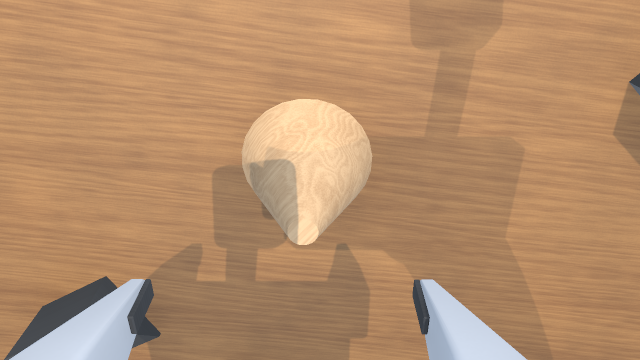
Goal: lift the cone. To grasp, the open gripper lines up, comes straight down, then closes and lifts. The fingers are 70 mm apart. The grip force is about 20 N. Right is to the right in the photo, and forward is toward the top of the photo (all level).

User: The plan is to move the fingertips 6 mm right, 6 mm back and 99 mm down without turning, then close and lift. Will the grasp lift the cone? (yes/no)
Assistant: no

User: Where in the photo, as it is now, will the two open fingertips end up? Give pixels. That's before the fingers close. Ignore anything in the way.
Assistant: (234, 152) and (388, 152)

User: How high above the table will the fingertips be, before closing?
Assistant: 30 mm
